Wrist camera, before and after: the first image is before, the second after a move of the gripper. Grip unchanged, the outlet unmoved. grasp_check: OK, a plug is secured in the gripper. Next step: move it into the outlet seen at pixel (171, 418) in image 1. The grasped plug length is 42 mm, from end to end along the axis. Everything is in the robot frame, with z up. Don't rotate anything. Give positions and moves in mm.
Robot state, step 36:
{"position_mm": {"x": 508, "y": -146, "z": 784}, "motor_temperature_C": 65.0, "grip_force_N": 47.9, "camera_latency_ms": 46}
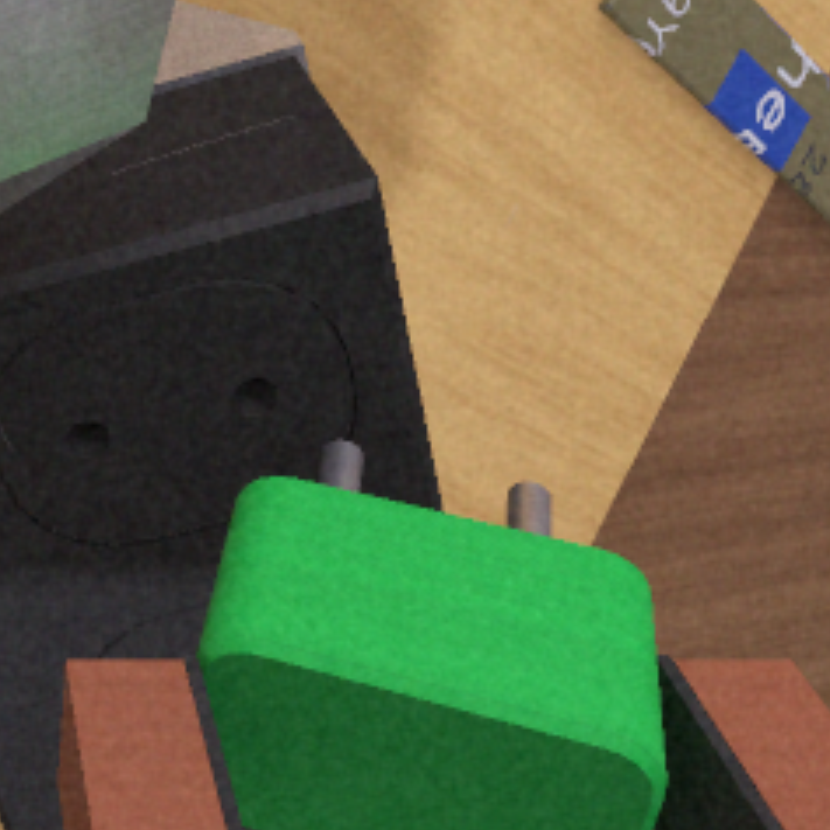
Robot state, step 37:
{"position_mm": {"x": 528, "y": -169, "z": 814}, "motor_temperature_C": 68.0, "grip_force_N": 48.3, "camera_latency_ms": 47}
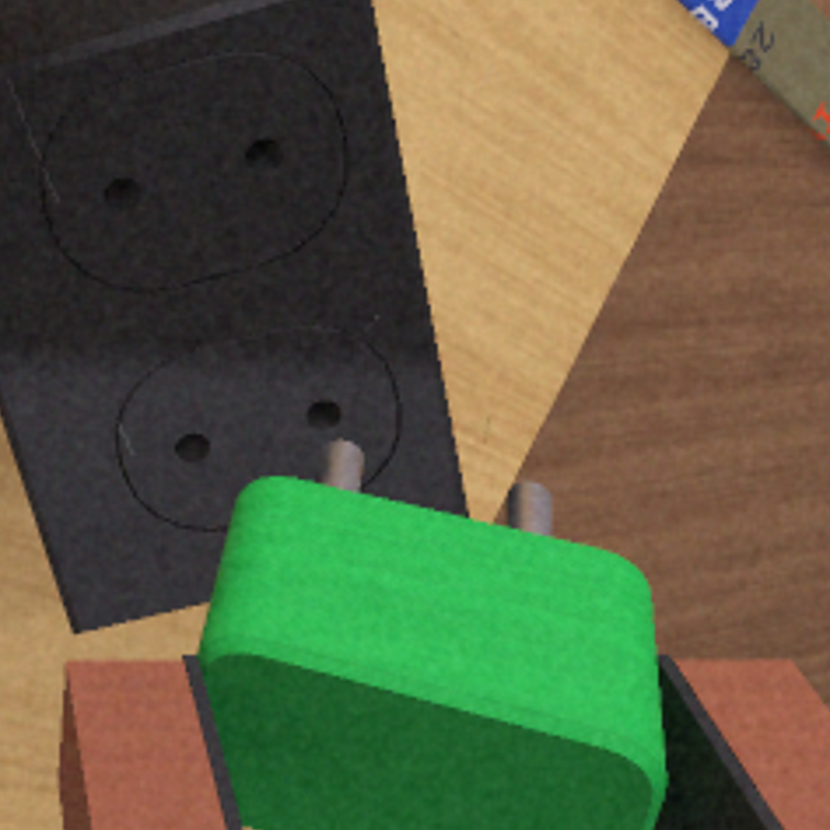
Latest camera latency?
47 ms

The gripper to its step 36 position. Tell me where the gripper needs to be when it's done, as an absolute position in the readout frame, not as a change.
{"x": 508, "y": -146, "z": 784}
